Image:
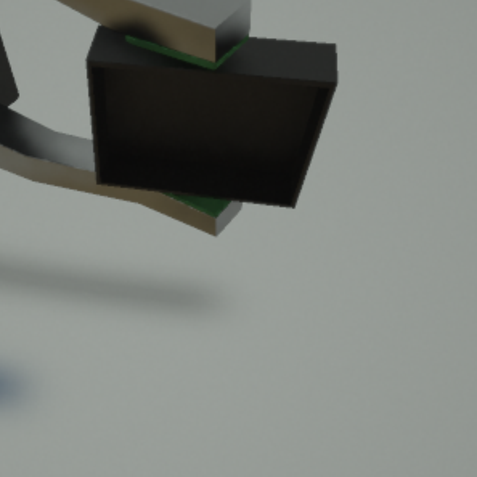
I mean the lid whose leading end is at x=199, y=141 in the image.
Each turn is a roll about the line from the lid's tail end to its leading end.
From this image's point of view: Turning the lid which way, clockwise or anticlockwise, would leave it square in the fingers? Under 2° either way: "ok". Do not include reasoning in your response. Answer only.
anticlockwise
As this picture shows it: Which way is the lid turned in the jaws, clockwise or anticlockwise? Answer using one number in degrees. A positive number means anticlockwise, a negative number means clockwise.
-7
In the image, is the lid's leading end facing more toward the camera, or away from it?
toward
